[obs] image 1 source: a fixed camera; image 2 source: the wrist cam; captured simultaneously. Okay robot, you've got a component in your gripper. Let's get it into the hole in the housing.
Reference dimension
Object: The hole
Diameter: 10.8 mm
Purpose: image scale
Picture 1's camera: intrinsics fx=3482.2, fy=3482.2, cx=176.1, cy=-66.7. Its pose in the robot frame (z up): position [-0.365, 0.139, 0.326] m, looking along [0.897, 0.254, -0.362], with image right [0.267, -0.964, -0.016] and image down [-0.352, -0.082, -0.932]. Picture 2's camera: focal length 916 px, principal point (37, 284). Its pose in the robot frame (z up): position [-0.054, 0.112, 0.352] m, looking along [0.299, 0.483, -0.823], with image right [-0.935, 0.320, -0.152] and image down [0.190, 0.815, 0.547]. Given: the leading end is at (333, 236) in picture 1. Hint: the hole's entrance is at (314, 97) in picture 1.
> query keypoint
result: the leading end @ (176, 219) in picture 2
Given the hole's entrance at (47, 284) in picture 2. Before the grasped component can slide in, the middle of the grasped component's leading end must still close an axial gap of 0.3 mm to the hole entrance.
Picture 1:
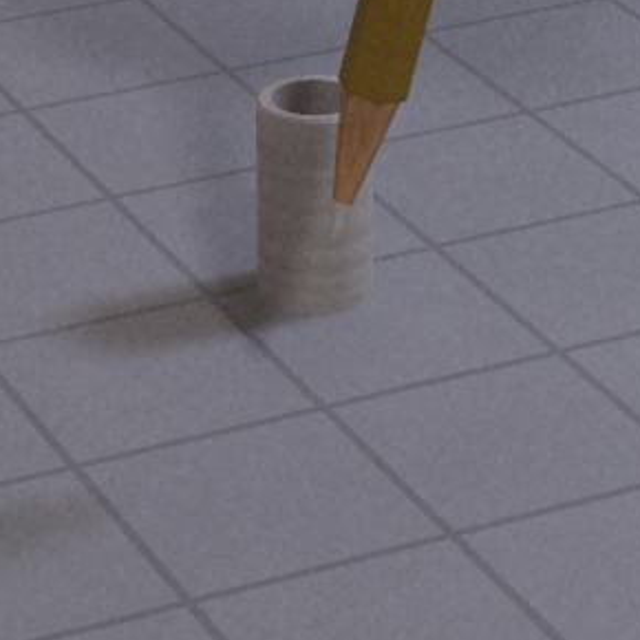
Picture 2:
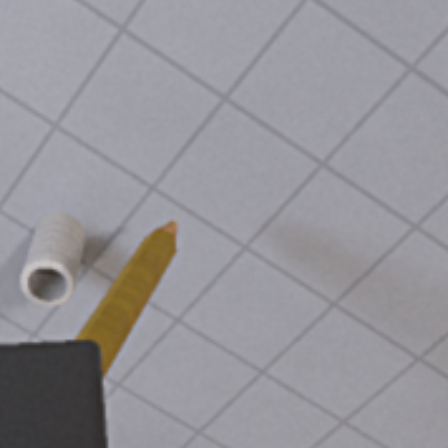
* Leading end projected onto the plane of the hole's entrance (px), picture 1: (333, 238)
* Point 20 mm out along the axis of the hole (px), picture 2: (35, 329)
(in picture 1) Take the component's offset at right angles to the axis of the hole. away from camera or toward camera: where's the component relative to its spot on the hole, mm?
toward camera, 39 mm
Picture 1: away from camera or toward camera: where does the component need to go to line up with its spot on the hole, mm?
away from camera, 39 mm
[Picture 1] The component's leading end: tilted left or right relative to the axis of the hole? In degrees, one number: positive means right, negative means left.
-14
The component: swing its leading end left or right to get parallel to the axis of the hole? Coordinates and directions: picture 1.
Right
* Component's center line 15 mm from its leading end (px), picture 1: (365, 114)
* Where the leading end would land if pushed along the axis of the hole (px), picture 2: (176, 219)
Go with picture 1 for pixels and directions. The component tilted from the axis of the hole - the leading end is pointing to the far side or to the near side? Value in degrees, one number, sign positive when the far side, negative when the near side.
-4
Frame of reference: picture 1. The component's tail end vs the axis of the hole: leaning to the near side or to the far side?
Far side
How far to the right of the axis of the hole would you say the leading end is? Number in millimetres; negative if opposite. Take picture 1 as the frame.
2
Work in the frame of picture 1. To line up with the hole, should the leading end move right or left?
Left
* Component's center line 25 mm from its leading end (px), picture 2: (153, 255)
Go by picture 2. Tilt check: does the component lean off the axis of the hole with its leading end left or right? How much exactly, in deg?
Right, 12 degrees
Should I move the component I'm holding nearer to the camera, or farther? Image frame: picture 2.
I should move it farther.
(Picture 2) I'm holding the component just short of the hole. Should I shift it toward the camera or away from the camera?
I should shift it away from the camera.
